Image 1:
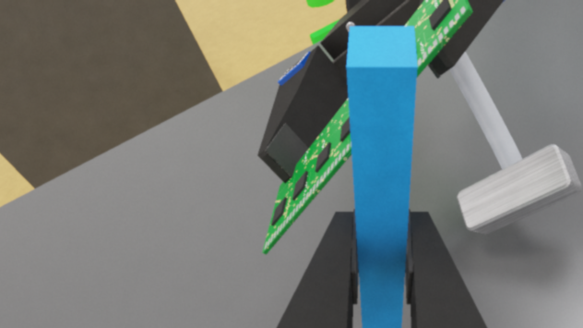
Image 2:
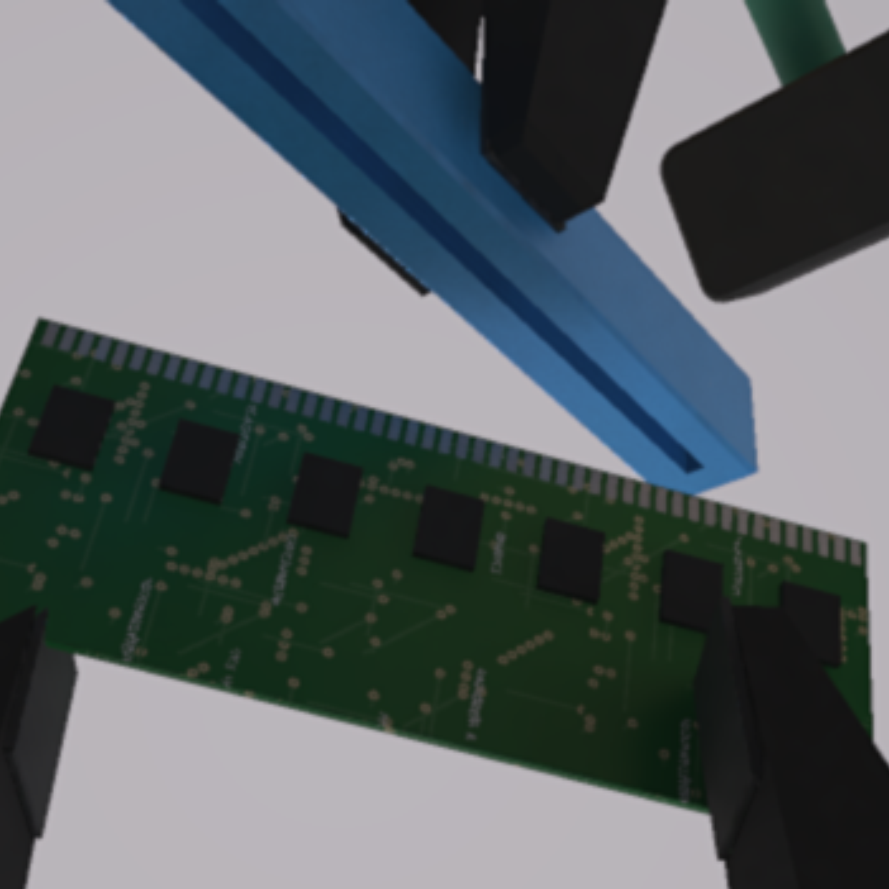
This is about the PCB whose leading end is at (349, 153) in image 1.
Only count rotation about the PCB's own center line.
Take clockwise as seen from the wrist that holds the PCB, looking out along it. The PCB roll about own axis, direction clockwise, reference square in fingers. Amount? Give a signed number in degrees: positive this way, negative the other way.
12

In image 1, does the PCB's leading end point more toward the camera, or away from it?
Toward

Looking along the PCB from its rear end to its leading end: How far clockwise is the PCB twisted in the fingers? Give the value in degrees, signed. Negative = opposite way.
12

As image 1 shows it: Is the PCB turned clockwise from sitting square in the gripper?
No
